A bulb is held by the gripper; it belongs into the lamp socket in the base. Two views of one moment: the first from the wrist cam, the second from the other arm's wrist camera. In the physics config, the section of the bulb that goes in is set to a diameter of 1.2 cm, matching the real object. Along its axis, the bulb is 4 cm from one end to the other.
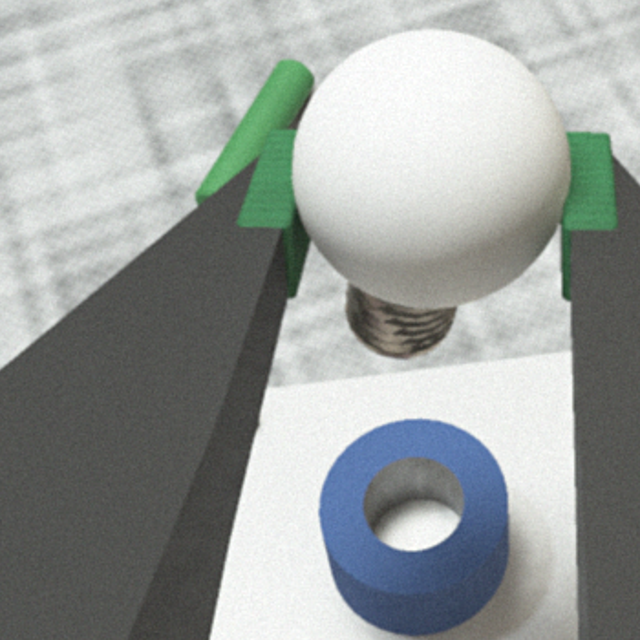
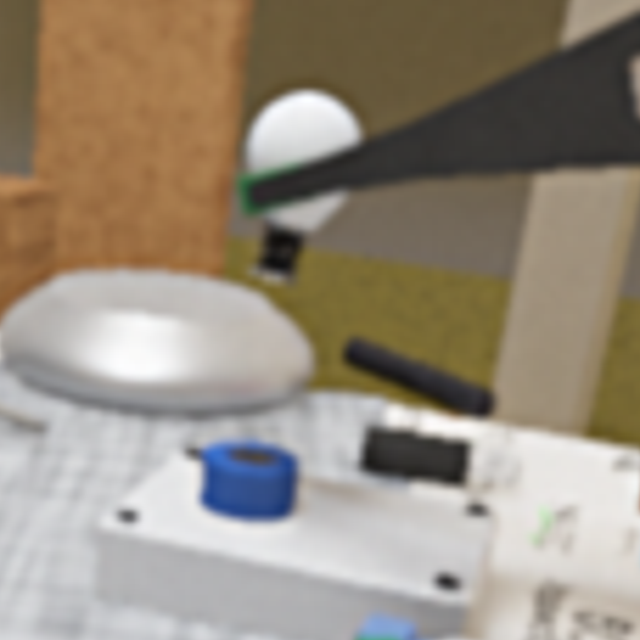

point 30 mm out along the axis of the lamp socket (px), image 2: [267, 333]
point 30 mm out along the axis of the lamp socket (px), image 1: [397, 379]
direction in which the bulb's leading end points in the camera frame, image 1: [-0.17, 0.60, 0.78]

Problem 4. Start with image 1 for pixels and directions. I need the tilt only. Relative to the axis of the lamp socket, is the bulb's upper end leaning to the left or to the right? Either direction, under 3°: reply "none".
right

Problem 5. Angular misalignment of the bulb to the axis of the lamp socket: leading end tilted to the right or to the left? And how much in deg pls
left, 10°

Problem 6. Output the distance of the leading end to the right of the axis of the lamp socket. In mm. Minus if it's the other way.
1.0
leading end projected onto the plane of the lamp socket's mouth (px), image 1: [421, 499]
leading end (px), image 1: [399, 312]
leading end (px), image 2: [273, 277]
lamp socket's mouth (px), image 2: [251, 456]
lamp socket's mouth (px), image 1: [413, 502]

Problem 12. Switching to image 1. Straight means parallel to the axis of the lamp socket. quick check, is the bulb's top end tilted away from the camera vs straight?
no
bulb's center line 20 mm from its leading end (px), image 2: [296, 189]
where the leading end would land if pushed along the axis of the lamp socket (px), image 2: [251, 454]
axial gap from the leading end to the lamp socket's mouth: 42.7 mm
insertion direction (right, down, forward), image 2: [-0.09, 0.90, 0.43]
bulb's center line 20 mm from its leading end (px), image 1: [422, 210]

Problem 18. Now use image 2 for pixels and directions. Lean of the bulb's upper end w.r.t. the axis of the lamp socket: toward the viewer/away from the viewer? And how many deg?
away, 8°

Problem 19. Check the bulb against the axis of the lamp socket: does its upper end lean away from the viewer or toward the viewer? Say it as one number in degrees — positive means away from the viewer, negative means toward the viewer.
8
